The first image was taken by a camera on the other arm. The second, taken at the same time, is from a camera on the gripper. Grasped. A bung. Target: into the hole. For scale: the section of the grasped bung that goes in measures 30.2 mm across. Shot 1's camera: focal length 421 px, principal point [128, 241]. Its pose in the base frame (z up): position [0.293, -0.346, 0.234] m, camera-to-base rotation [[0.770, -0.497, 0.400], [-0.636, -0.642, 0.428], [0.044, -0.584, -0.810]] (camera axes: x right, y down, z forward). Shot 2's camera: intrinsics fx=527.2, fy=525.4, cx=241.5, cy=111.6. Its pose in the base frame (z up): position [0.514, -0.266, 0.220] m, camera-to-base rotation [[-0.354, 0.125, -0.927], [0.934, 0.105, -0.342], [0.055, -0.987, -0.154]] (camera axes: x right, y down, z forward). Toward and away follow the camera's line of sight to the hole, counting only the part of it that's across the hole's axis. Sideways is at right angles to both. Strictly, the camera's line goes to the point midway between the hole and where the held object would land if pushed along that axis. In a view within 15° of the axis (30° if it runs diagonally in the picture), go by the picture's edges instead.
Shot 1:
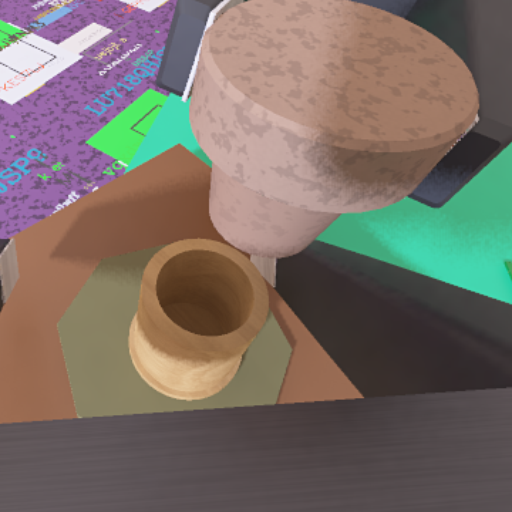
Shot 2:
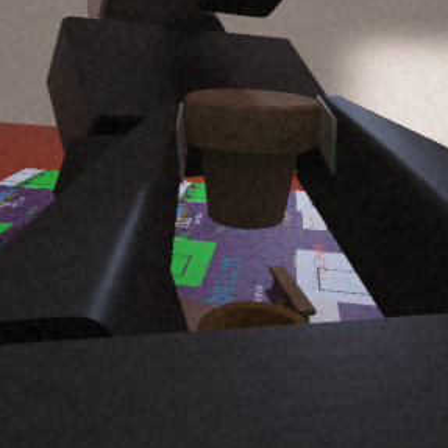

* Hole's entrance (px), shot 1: [204, 290]
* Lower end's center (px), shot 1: [261, 213]
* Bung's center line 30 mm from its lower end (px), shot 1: [314, 103]
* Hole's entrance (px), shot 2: [256, 331]
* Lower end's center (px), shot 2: [245, 215]
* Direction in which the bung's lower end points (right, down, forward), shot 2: [-0.05, 0.99, 0.15]
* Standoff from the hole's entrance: 41 mm
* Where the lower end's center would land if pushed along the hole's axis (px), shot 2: [239, 330]
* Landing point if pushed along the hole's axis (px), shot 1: [222, 297]

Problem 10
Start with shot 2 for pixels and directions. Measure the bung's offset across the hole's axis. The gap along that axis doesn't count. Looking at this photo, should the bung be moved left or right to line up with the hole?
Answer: It should be moved right.

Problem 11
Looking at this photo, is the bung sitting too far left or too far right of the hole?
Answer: It's sitting too far left.
